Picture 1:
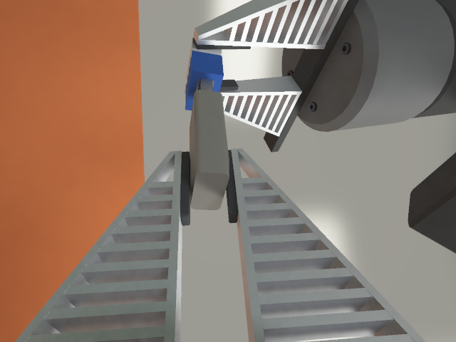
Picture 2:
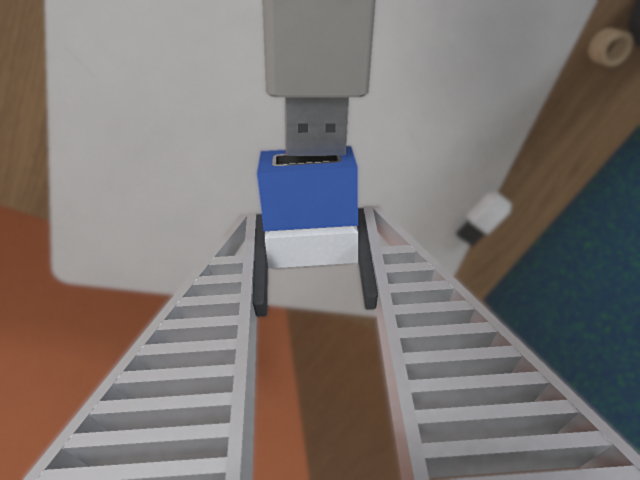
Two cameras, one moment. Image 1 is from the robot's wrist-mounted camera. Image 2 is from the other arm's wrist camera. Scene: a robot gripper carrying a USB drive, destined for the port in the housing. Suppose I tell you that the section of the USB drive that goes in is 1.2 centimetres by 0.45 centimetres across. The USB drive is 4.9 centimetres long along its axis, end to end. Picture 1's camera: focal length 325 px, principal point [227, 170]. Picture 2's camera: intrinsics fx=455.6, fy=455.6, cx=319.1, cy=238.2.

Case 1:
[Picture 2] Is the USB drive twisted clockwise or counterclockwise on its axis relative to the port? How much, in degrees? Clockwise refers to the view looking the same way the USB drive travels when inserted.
counterclockwise, 2°
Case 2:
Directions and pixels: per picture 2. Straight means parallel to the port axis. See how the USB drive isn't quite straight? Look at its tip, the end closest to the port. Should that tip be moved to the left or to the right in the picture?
Right
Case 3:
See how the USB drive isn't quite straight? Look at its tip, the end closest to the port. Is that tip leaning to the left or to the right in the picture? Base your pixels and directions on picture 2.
Left
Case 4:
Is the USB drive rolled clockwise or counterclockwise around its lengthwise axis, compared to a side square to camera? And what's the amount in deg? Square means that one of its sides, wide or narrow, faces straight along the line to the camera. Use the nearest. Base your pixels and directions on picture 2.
counterclockwise, 5°
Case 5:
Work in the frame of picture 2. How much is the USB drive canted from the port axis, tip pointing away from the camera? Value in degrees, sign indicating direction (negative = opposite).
0
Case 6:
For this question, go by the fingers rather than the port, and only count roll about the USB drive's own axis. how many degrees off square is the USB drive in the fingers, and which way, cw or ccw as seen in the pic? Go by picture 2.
10° cw
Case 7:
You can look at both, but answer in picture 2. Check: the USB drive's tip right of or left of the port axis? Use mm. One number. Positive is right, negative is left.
+1.8
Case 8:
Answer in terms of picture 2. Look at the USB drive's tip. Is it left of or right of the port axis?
right
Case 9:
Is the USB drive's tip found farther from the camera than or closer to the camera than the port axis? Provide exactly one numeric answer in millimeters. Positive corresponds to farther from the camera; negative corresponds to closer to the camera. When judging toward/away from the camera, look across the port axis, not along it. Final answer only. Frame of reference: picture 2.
0.0
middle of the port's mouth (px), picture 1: [203, 93]
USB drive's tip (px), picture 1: [204, 91]
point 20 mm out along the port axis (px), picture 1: [204, 129]
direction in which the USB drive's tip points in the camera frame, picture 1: [-0.07, -0.75, 0.66]
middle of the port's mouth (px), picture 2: [306, 158]
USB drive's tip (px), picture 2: [315, 152]
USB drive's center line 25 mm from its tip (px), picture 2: [317, 14]
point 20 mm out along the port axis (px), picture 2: [300, 53]
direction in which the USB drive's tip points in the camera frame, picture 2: [-0.02, 0.85, 0.52]
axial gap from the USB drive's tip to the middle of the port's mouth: 1.2 mm
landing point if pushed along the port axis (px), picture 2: [315, 158]
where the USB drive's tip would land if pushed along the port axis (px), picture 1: [204, 89]
